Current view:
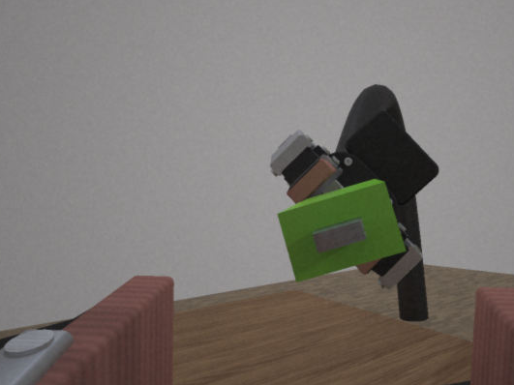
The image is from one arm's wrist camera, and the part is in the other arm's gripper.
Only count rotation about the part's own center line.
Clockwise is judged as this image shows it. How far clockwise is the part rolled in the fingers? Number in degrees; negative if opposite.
+28
